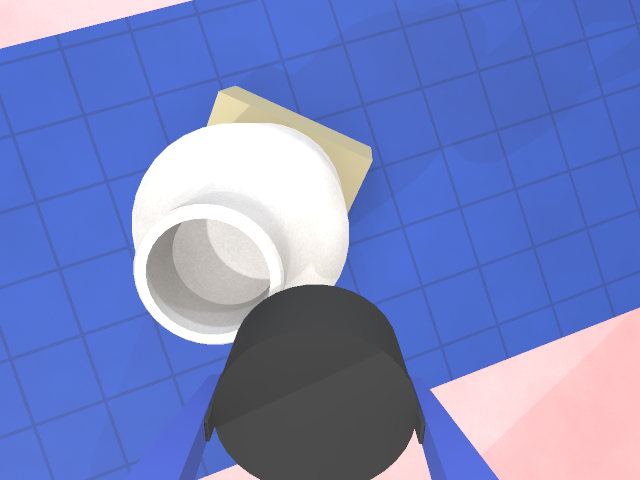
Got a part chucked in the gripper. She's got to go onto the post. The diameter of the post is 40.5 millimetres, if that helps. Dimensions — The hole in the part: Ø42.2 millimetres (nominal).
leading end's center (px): (316, 358)
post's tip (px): (208, 279)
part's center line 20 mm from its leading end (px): (315, 412)
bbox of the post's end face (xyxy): [135, 207, 280, 343]
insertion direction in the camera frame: [0.01, -0.28, 0.96]
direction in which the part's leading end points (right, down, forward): [0.00, -0.33, 0.95]
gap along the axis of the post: 2.2 mm
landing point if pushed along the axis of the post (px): (316, 354)
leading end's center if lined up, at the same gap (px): (205, 282)
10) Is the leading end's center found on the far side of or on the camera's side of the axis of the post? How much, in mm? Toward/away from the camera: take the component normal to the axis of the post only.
far side, 12.3 mm
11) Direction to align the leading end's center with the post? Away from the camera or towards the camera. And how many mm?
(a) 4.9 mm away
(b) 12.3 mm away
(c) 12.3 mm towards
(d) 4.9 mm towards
c
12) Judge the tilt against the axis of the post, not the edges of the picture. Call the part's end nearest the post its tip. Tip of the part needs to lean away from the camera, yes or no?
Yes
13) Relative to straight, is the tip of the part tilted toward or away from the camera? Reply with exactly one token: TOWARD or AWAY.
TOWARD
